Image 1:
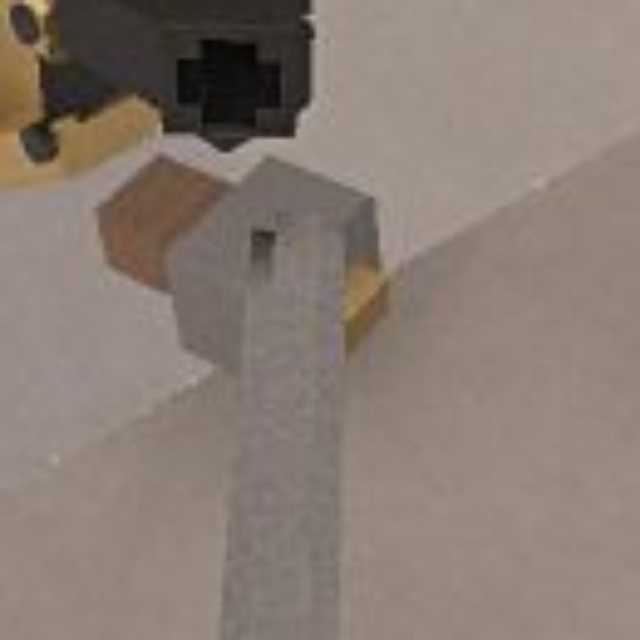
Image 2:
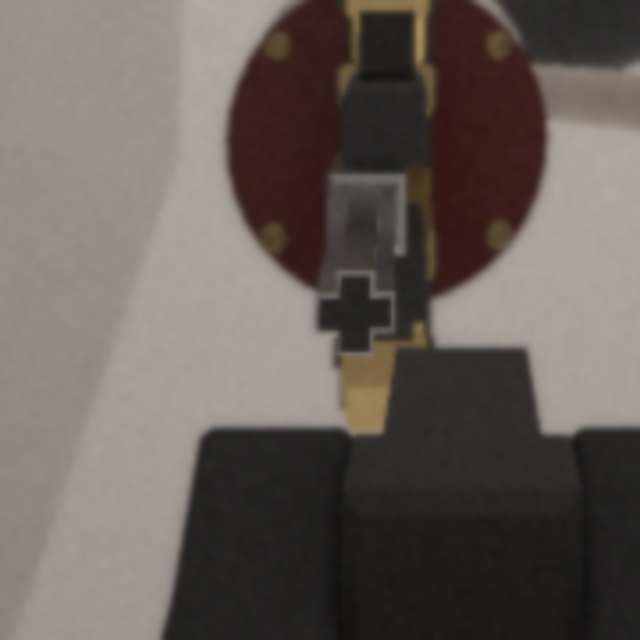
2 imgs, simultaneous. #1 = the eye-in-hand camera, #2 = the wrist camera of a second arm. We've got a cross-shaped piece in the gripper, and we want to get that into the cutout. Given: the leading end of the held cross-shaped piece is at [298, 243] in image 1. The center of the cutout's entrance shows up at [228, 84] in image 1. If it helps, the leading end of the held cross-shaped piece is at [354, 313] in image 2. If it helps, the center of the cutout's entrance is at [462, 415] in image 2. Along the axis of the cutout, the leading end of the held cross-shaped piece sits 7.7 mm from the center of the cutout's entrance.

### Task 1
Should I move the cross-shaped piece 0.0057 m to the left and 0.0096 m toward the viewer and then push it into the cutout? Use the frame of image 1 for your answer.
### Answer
Not yet. Tilt the cross-shaped piece's tail end 3.5 deg toward the viewer, pivoting on its tip. Then make that move, and push it straight in.
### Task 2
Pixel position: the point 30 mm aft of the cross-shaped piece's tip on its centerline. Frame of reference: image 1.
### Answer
[282, 580]
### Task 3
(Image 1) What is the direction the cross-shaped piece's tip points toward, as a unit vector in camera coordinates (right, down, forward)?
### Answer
[0.03, -0.60, 0.80]
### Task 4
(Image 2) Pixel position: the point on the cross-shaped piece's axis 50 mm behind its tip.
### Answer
[366, 210]
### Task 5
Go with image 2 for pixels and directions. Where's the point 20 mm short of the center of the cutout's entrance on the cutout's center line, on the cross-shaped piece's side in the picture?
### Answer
[462, 334]
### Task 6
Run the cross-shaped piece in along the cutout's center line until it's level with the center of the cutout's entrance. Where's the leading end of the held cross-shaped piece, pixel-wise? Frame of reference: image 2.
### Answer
[346, 342]
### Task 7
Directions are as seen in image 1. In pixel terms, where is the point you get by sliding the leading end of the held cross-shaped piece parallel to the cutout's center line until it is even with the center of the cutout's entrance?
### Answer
[297, 182]
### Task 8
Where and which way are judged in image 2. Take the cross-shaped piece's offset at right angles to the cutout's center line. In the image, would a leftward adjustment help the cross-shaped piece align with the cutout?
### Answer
No
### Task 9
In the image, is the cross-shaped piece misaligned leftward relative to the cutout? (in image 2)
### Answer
Yes
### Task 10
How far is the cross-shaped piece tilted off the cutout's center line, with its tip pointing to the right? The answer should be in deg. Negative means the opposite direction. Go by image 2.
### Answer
3.2
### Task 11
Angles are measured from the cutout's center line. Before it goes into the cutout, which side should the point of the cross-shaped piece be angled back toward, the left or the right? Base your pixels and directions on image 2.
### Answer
It should be angled back toward the left.
